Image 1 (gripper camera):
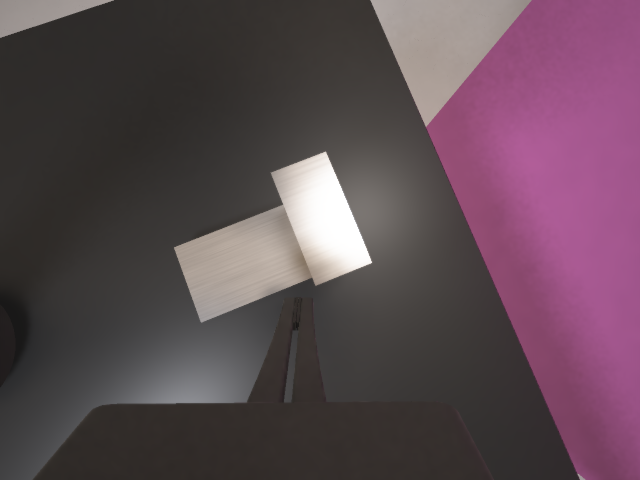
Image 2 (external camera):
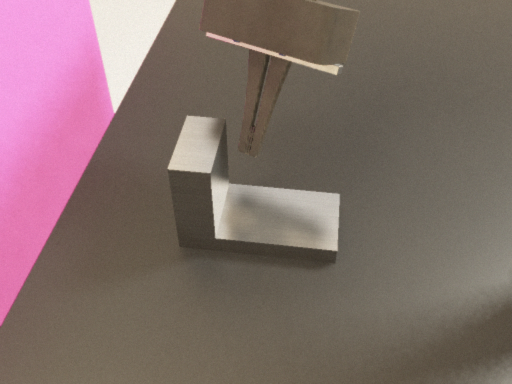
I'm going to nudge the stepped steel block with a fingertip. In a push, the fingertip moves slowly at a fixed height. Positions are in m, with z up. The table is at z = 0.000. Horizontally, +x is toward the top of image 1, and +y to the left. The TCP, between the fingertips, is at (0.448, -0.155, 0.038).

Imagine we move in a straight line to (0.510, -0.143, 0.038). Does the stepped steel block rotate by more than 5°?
No.

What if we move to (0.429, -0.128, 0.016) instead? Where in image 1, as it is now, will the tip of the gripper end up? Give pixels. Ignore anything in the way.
(260, 324)

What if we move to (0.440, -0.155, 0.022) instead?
(300, 308)

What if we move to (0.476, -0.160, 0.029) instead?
(308, 252)

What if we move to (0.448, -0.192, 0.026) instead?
(358, 297)

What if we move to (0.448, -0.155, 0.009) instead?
(301, 293)

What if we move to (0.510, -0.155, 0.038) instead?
(299, 194)
